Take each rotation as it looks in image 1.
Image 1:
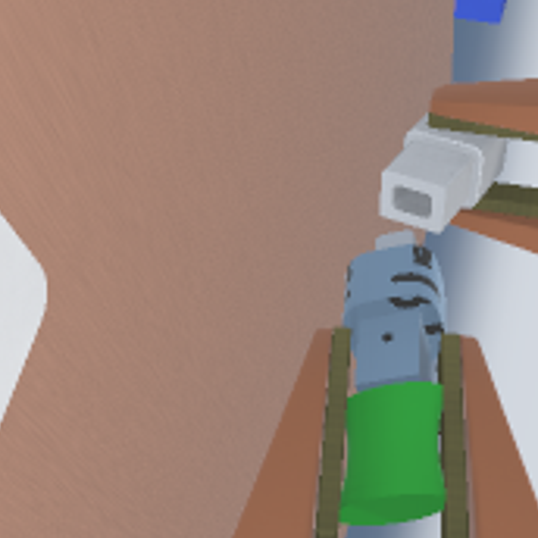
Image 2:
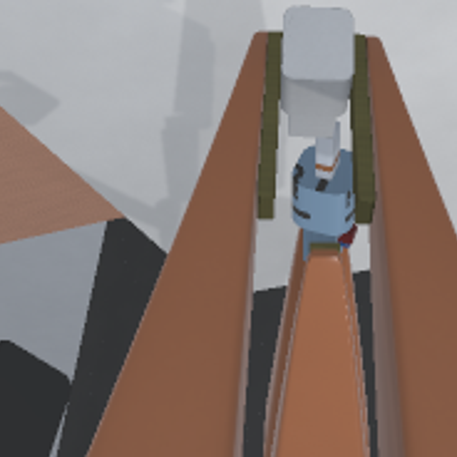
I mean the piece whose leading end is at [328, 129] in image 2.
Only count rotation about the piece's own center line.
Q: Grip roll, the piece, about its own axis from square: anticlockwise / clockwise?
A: anticlockwise
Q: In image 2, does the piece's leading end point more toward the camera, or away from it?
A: toward
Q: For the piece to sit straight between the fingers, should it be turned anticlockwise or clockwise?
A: clockwise
